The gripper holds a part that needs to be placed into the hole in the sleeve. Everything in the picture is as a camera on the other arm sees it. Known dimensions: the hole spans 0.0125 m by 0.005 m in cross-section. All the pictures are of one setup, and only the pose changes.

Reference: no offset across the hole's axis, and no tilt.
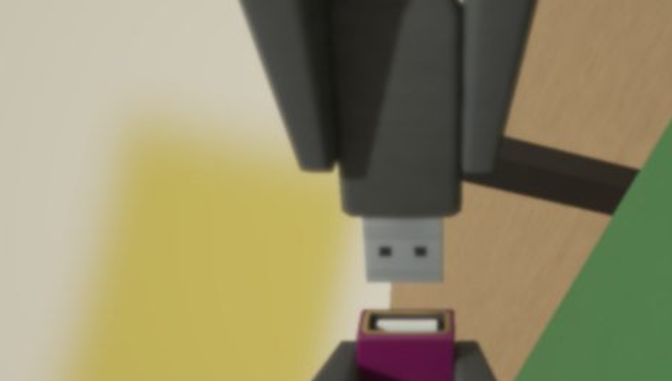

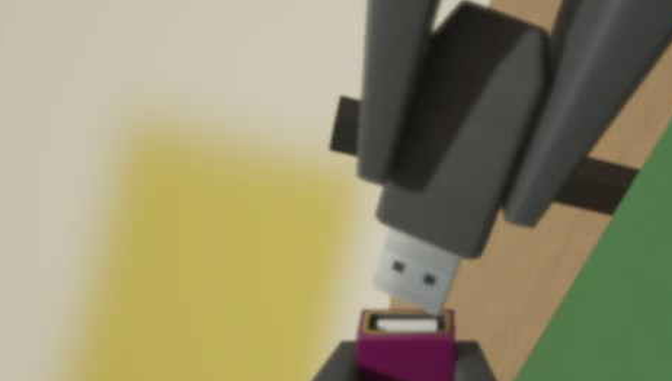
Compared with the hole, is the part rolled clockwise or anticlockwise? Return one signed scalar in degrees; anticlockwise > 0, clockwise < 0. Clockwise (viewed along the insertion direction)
-15
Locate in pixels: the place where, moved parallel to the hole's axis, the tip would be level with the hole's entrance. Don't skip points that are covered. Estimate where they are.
(408, 314)
